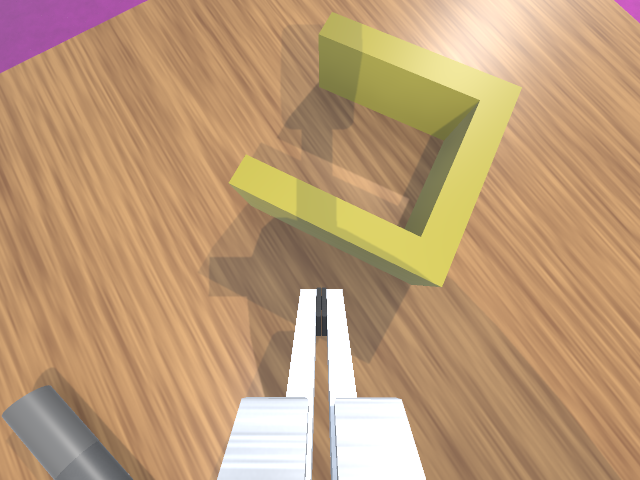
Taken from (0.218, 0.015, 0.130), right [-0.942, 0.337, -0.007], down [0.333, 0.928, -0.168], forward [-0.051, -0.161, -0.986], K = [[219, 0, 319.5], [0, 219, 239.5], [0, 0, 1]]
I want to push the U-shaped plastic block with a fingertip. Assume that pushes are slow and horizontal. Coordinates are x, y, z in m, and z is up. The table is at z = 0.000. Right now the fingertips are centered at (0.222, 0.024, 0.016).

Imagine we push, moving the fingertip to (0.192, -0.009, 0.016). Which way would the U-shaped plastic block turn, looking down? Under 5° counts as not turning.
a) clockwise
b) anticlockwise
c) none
c

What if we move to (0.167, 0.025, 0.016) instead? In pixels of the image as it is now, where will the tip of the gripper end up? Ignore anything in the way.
(421, 262)
